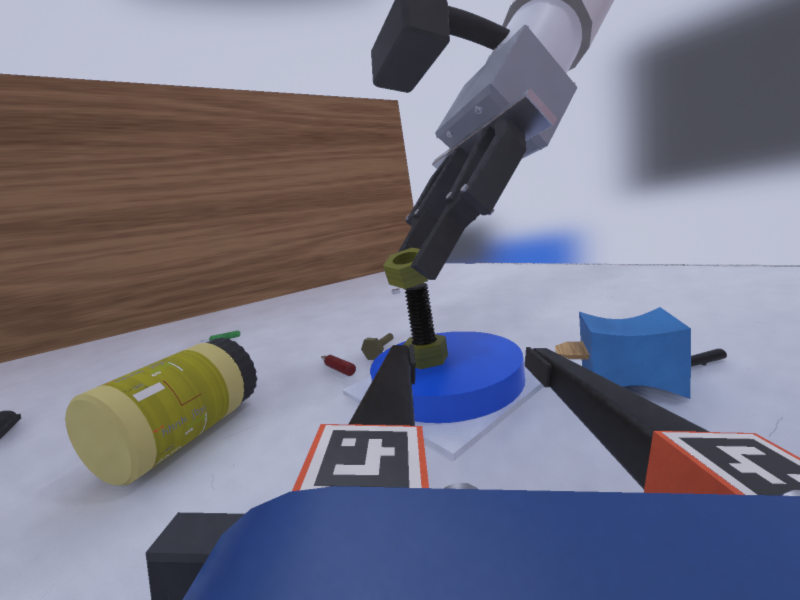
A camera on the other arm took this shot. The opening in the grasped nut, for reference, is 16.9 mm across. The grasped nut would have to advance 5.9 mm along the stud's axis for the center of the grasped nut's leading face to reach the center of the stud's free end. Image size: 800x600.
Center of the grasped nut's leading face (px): (411, 277)
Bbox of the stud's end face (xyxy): [404, 282, 426, 288]
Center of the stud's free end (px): (415, 285)
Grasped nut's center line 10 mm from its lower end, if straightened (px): (408, 261)
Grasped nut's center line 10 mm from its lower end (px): (407, 263)
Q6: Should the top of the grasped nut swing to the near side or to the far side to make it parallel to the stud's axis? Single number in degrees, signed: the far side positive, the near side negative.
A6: 18
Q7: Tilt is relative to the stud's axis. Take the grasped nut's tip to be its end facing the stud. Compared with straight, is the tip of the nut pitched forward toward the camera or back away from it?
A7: The tip is pitched back away from the camera.
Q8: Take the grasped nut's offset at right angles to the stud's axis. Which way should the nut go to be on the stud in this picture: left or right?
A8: right
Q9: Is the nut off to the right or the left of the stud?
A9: It's off to the left.
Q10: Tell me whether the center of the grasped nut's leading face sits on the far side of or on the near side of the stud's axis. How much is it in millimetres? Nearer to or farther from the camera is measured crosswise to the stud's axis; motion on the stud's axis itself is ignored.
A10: Unclear from this view: probably between 7.0 mm to the near side and 8.0 mm to the far side. A closer look or another angle would help.
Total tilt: 19 degrees
